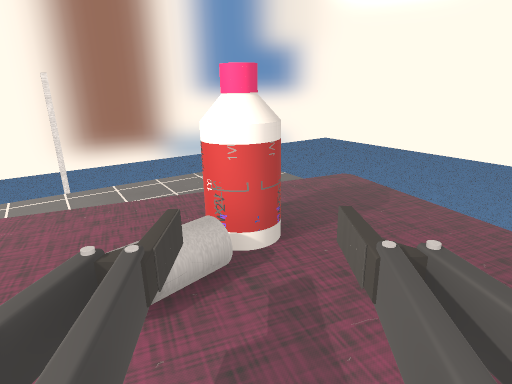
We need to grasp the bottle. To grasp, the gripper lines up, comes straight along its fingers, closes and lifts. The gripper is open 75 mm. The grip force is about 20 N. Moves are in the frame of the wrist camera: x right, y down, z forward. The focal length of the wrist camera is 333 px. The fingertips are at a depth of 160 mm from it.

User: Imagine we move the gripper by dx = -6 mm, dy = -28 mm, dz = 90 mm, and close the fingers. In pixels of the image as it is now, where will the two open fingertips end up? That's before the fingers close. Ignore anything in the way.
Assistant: (199, 177) and (299, 175)

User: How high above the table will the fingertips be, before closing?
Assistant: 56 mm

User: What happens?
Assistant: It slips out as the fingers close.

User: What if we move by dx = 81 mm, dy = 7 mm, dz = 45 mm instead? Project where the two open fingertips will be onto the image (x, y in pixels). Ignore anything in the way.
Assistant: (328, 230) and (451, 227)

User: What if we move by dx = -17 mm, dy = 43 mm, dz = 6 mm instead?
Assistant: (151, 311) and (300, 309)

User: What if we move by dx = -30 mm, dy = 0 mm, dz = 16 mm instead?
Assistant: (132, 223) and (273, 220)

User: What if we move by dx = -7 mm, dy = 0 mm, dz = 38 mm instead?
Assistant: (183, 219) and (309, 217)
